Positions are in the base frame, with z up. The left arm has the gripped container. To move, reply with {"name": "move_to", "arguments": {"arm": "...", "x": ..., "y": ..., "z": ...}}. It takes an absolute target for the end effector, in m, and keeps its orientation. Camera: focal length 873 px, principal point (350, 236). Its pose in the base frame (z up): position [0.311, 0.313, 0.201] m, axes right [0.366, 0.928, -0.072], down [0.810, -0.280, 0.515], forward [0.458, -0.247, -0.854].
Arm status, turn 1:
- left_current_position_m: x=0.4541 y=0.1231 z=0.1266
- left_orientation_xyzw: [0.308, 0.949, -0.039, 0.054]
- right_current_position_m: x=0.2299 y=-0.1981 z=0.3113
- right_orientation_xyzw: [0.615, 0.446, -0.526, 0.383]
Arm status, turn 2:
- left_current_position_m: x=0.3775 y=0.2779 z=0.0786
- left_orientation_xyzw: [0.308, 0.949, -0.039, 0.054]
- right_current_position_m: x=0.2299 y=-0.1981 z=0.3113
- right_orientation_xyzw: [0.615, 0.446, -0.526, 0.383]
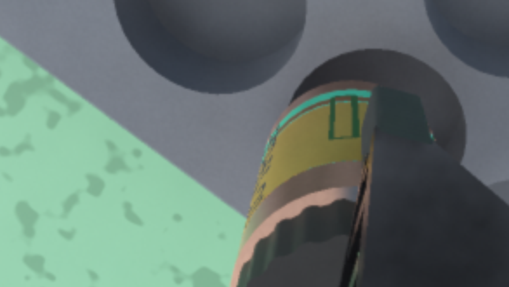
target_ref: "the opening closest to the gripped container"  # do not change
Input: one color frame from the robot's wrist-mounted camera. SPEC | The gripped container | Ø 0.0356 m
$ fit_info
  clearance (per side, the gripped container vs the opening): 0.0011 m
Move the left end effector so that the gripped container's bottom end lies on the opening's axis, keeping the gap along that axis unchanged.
{"name": "move_to", "arguments": {"arm": "left", "x": 0.3752, "y": 0.2838, "z": 0.0786}}

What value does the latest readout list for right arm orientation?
[0.615, 0.446, -0.526, 0.383]

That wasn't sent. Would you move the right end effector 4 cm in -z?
{"name": "move_to", "arguments": {"arm": "right", "x": 0.2299, "y": -0.1981, "z": 0.2713}}
